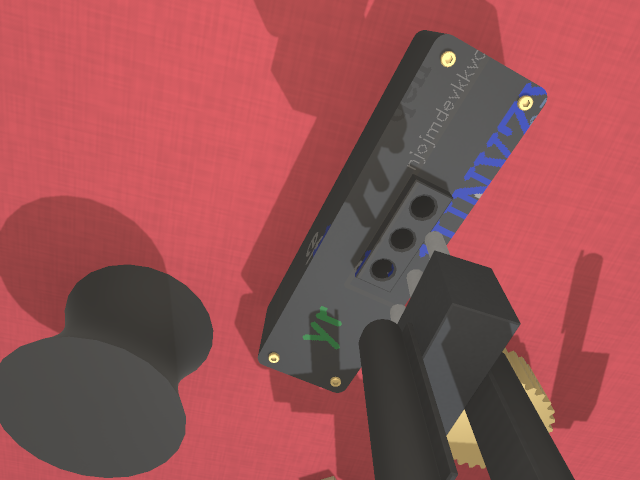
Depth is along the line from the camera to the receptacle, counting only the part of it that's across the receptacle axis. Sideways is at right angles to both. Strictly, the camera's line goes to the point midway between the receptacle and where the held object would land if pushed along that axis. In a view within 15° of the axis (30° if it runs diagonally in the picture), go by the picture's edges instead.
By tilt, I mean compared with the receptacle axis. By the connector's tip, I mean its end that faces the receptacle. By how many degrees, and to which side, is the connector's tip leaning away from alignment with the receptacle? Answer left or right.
3 degrees, right

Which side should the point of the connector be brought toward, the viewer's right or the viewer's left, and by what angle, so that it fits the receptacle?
The viewer's left, 3°

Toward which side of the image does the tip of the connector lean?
Right

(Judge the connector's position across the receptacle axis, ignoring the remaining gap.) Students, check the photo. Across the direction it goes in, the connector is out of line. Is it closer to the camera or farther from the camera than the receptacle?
Farther

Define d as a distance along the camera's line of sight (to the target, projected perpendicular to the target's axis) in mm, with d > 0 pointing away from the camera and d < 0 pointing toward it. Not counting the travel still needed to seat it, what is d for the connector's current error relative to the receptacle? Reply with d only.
1

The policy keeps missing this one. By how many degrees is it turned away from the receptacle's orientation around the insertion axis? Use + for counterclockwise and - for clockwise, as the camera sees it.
9°

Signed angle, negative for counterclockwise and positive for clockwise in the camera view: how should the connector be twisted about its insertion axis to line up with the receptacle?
9°

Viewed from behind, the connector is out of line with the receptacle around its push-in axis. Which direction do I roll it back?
Clockwise
